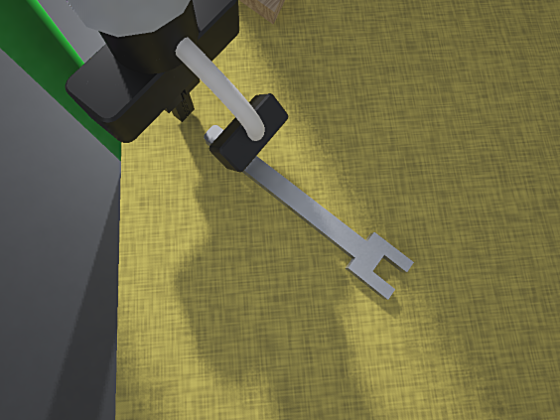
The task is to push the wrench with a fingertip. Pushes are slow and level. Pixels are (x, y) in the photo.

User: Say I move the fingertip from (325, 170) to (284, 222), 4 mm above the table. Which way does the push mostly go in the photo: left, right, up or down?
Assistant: down

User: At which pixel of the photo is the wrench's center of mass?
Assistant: (308, 210)

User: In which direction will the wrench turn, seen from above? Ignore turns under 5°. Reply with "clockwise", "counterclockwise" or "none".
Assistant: counterclockwise
